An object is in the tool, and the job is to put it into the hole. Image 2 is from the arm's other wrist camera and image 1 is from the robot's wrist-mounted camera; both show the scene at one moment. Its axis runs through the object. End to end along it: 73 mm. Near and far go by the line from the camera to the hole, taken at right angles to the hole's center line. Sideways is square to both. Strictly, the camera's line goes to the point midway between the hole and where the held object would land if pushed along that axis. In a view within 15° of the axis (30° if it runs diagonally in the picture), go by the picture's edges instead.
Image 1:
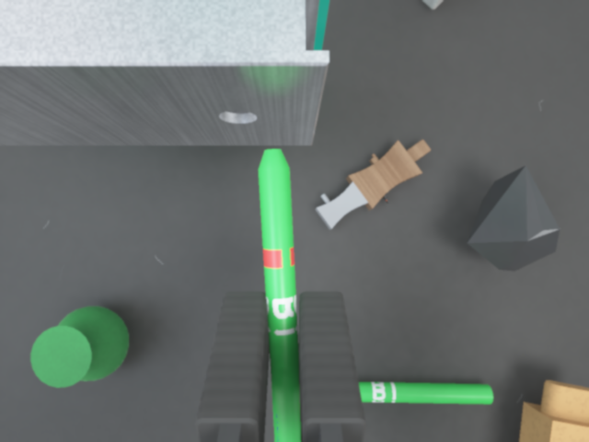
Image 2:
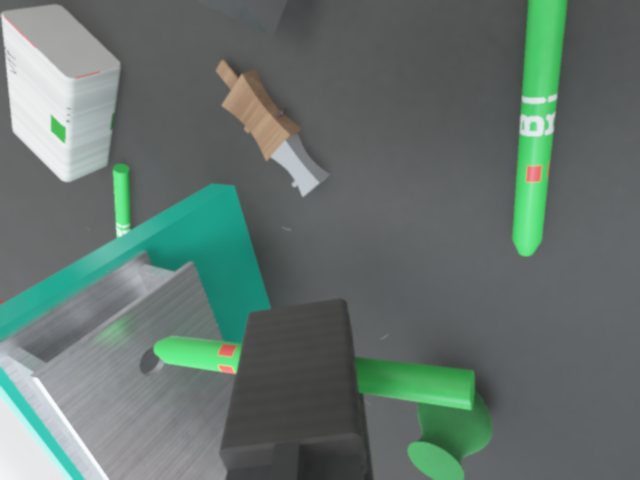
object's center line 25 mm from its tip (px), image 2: (242, 359)
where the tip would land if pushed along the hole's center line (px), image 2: (141, 340)
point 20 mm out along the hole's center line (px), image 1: (237, 212)
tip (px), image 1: (272, 149)
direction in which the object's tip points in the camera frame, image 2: [-0.90, 0.00, 0.44]
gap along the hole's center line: 7.0 mm
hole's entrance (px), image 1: (238, 117)
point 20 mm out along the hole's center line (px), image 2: (204, 384)
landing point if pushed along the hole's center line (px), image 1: (272, 117)

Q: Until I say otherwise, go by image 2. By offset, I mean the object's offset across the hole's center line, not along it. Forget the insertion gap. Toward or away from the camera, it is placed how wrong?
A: Too much toward the camera

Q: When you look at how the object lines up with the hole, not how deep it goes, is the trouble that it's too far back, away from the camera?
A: No

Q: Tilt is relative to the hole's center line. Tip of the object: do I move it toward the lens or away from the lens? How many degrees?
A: Away from the lens, 3°
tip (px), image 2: (159, 347)

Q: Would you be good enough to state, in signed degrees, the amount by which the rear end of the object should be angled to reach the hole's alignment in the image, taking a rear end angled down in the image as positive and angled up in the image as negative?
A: +11°

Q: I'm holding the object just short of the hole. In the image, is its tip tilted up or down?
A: Down
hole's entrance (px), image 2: (152, 361)

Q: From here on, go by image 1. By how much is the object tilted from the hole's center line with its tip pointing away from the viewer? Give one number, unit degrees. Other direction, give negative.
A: -10

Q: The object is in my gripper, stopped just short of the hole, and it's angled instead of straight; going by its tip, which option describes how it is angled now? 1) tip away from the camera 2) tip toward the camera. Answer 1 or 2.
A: 2
